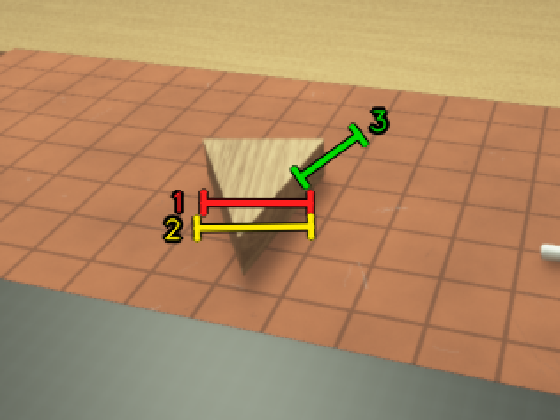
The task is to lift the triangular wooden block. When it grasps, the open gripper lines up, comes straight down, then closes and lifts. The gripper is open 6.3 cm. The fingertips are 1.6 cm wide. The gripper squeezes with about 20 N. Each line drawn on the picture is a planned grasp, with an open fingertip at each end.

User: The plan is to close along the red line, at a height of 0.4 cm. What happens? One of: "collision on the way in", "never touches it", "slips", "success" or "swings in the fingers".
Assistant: success
